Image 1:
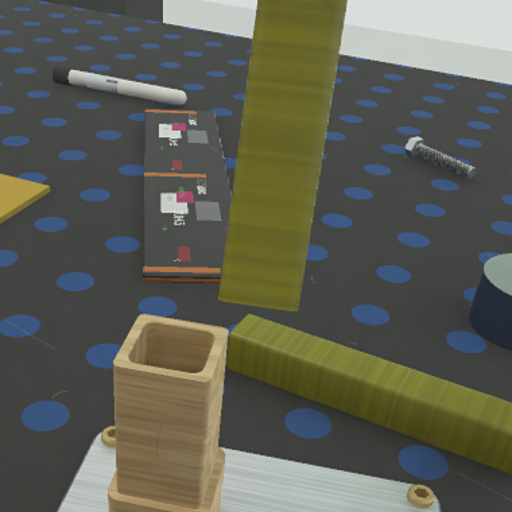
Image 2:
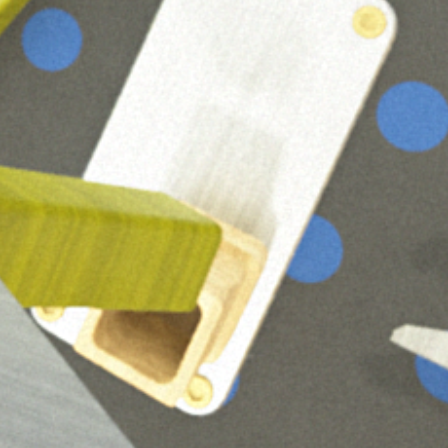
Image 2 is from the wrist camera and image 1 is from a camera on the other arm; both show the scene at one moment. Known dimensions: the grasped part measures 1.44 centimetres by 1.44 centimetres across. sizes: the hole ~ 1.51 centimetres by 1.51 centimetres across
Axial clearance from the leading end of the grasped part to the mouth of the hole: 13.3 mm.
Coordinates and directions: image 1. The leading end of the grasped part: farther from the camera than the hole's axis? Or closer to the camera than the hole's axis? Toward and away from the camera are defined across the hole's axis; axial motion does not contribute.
Closer

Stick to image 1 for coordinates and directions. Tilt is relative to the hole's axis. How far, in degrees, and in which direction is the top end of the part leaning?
3° to the right

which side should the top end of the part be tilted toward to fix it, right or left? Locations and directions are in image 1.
left

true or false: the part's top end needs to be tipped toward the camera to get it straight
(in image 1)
true

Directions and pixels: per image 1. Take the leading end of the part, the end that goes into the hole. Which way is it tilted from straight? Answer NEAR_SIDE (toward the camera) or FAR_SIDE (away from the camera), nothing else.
NEAR_SIDE

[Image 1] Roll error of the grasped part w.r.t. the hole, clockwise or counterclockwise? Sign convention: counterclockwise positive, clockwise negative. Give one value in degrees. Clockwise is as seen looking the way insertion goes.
3

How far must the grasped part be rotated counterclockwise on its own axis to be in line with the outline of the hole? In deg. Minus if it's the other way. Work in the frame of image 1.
-3
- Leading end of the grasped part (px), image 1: (259, 302)
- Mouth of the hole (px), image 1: (172, 346)
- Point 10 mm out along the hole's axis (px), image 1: (174, 303)
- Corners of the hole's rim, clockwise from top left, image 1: (146, 320), (217, 332), (201, 374), (125, 360)
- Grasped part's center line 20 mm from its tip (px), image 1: (275, 190)
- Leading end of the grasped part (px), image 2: (172, 249)
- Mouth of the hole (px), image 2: (146, 325)
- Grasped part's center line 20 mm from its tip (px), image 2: (95, 242)
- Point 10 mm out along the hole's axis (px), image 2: (133, 339)
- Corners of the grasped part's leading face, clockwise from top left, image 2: (154, 186), (227, 228), (191, 316), (120, 270)
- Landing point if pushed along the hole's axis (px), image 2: (187, 237)
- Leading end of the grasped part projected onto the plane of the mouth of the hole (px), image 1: (252, 360)

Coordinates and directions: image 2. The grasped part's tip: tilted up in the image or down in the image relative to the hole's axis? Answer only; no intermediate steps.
Down
